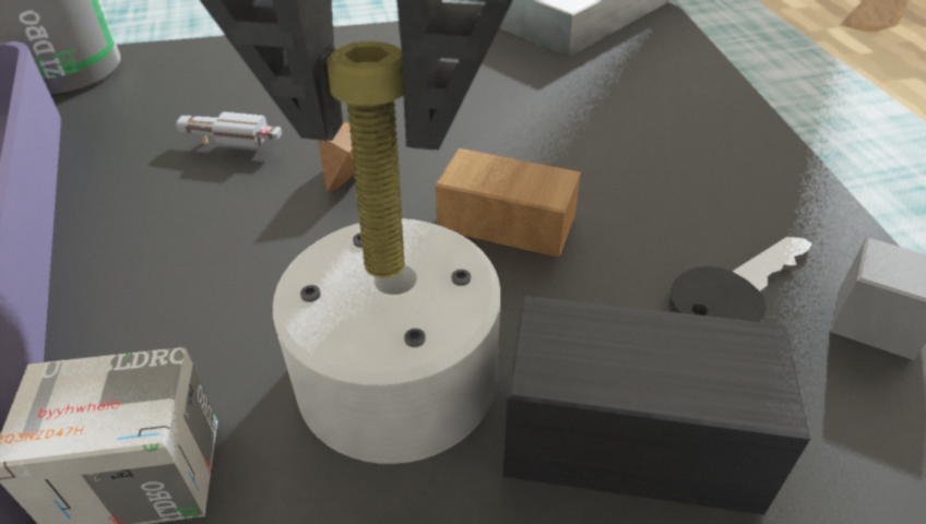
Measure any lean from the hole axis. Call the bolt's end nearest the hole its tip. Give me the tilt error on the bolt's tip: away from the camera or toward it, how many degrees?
Toward the camera, 5°

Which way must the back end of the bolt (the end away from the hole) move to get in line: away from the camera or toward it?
Toward it

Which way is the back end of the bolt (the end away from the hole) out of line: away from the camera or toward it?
Away from the camera

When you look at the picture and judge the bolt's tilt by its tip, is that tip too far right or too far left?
The tip is too far left.

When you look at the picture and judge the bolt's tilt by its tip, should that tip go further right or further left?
The tip should go further right.

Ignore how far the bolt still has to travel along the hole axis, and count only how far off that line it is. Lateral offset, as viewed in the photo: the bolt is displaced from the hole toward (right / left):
Left

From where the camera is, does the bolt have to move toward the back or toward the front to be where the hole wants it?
back

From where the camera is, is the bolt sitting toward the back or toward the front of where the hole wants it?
front

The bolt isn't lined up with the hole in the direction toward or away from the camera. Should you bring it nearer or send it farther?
Farther
